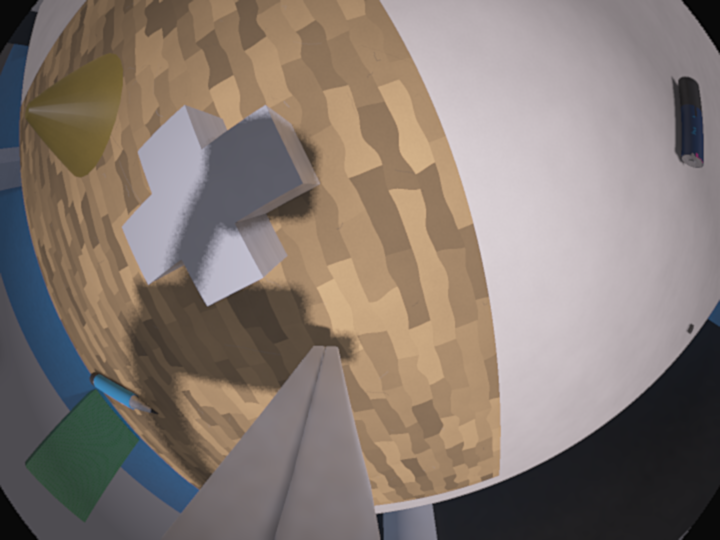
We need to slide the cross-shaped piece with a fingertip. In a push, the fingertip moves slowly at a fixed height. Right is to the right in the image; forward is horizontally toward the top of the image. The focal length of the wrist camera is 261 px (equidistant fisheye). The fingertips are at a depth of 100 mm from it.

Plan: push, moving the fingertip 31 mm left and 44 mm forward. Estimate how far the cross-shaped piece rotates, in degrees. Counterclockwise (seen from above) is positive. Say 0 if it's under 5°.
0

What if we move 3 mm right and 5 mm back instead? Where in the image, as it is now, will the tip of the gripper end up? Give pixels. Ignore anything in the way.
(336, 368)

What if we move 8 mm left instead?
(308, 358)
